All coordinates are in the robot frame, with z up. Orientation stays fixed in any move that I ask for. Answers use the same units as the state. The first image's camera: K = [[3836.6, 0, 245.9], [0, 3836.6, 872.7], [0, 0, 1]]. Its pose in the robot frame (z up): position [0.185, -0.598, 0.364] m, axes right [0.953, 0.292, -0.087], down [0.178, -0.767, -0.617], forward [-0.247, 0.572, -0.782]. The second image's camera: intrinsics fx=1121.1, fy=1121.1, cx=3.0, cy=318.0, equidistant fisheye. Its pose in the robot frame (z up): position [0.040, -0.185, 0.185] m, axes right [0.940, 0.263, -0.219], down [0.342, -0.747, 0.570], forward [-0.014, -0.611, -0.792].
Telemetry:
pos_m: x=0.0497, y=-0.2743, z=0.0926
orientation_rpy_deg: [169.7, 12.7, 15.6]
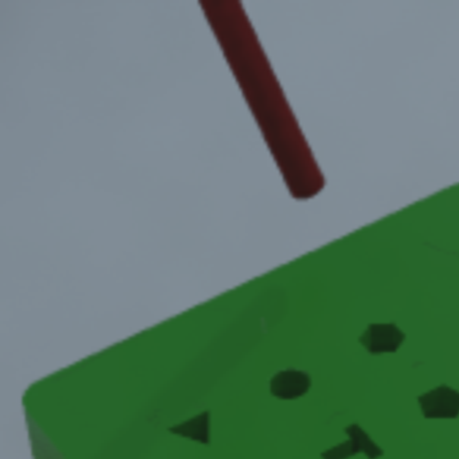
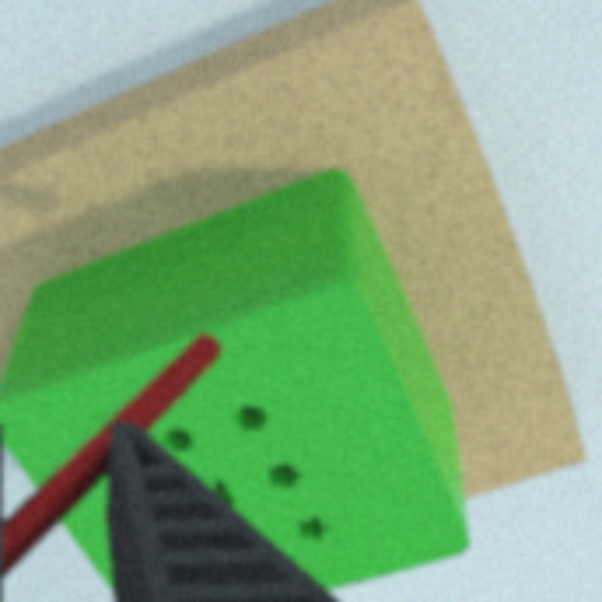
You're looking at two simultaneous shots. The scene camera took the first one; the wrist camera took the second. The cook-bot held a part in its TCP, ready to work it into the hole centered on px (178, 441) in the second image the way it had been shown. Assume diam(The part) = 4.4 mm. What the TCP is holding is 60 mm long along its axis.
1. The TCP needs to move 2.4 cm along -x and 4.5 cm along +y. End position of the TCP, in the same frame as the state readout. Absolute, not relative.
x=0.0257, y=-0.2293, z=0.0926
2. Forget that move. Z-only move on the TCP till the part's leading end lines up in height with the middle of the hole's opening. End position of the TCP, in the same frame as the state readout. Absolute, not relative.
x=0.0497, y=-0.2743, z=0.0853
